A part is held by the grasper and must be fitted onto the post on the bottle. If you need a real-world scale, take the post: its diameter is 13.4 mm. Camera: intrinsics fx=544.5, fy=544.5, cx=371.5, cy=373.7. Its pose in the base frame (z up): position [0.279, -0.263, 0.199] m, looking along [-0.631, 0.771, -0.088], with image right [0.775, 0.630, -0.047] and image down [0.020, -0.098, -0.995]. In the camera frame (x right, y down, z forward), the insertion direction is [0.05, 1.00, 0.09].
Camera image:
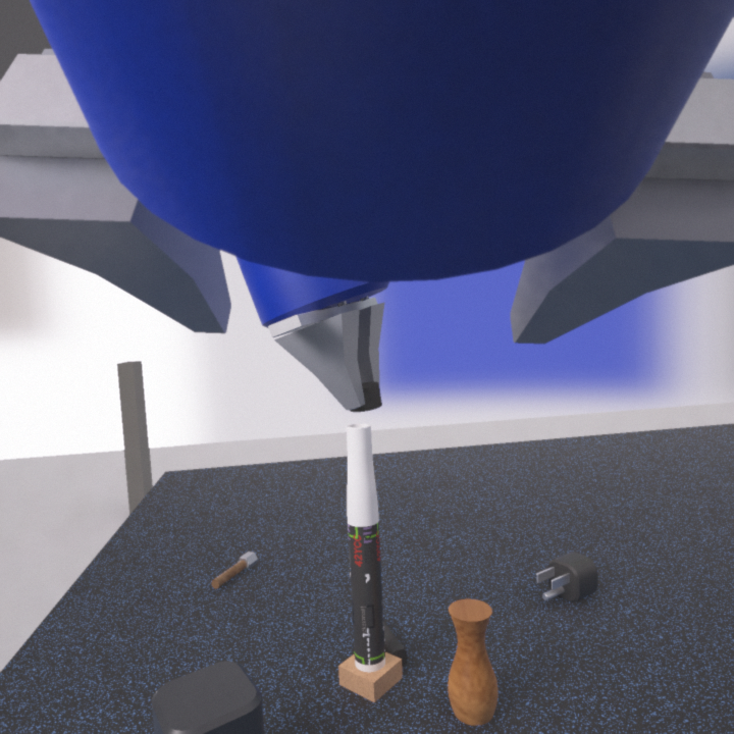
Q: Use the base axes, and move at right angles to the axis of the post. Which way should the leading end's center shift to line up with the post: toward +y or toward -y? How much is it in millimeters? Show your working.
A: Move to the right ≈ -4.5 mm, along [0.76, 0.65, 0.00]
Move further from the camera ≈ -14.6 mm, along [-0.65, 0.76, 0.00]
y: -4.5 × 0.65 + -14.6 × 0.76 = -14.0 mm
So: -y, 14.0 mm
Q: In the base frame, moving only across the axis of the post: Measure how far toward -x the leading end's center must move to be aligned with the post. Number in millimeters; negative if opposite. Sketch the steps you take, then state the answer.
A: Move to the right ≈ -4.5 mm, along [0.76, 0.65, 0.00]
Move further from the camera ≈ -14.6 mm, along [-0.65, 0.76, 0.00]
x: -4.5 × 0.76 + -14.6 × -0.65 = 6.1 mm
So: -6.1
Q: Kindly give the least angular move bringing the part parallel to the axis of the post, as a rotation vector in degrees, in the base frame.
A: [-7, 3, 0]
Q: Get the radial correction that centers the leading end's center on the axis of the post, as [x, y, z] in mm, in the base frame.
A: [6.1, -14.0, 0.0]
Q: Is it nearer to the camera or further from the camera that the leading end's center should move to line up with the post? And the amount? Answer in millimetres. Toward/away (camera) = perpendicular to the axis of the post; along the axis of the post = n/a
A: Unclear from this view: somewhere between 19.0 mm nearer and 5.0 mm nearer. I'd look again from closer, or from another side.
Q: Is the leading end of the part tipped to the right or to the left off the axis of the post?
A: Right
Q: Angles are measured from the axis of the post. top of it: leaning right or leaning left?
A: left
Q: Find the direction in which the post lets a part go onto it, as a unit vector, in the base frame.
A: [0.00, 0.00, -1.00]
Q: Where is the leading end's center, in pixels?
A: (365, 407)
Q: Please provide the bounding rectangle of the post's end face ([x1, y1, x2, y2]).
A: [346, 423, 370, 428]
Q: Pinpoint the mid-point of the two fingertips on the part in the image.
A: (364, 402)
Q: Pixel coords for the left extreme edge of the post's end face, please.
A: (346, 426)
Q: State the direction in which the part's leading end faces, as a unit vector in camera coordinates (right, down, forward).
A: [0.16, 0.97, 0.16]
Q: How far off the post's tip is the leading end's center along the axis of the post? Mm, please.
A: 7.4 mm
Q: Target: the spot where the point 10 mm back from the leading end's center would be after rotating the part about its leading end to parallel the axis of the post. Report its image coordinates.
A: (364, 390)
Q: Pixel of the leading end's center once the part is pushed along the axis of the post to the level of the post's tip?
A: (366, 420)
